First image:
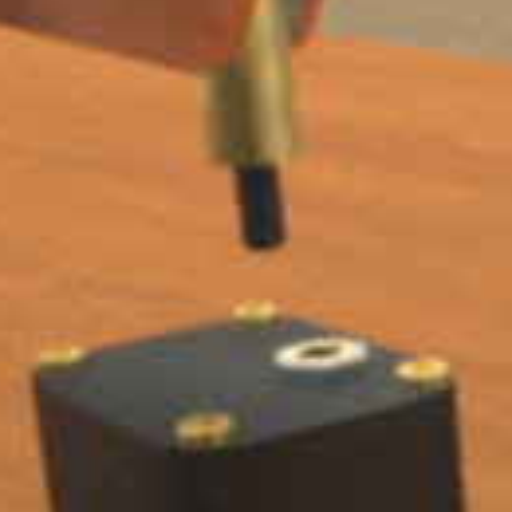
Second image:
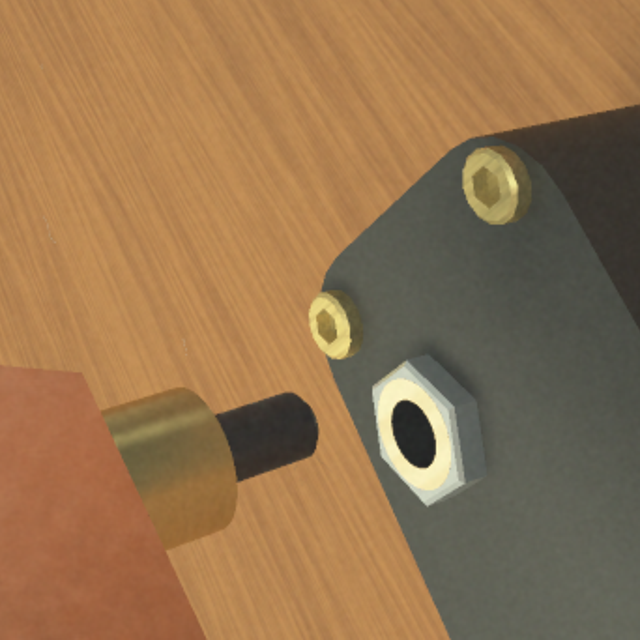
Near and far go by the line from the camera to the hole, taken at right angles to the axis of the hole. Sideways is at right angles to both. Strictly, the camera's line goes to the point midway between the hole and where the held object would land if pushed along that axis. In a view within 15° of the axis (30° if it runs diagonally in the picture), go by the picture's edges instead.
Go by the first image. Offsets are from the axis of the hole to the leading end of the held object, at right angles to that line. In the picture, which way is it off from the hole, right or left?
left

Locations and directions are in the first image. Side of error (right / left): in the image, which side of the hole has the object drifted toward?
Left

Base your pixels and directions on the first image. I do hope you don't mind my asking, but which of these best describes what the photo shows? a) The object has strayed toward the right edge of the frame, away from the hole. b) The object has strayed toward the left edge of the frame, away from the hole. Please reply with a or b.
b

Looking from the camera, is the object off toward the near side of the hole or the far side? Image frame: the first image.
Near side
